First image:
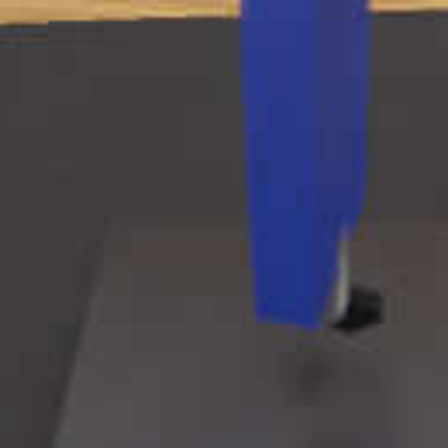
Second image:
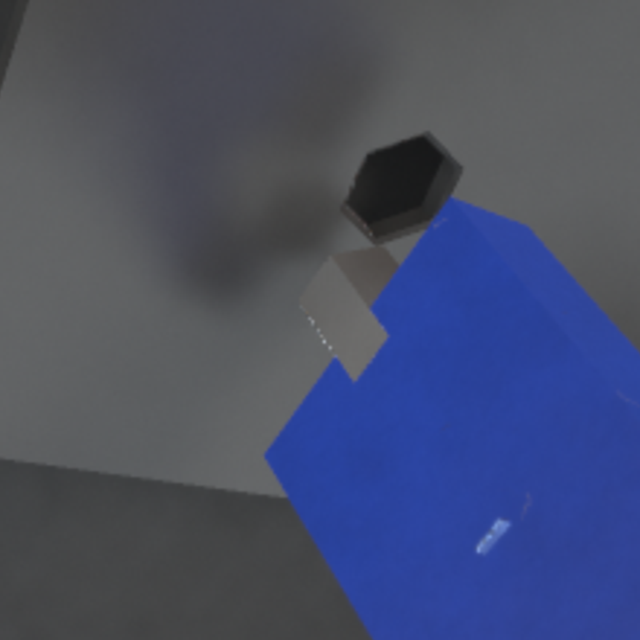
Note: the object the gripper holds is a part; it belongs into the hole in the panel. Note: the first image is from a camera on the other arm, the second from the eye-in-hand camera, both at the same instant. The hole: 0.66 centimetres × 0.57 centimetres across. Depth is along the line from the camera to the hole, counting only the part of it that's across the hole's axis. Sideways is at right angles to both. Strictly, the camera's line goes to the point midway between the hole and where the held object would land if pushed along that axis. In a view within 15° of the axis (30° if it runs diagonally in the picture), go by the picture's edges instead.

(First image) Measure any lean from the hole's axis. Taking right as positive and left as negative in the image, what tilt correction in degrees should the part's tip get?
4°
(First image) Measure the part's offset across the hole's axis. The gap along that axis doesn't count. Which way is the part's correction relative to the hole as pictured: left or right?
Right
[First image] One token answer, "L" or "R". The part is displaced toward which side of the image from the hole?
L
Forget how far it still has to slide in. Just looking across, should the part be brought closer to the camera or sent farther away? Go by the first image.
farther away
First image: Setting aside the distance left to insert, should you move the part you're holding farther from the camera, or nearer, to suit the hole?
Farther
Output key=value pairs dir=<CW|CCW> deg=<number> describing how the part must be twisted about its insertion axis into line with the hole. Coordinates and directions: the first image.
dir=CCW deg=12
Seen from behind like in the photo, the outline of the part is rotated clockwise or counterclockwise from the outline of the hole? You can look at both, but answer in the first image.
clockwise
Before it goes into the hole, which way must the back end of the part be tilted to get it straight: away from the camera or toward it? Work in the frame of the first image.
The back end must be tilted 3° away from the camera.
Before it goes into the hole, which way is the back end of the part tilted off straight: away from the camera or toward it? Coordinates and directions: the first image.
The back end is tilted 3° toward the camera.
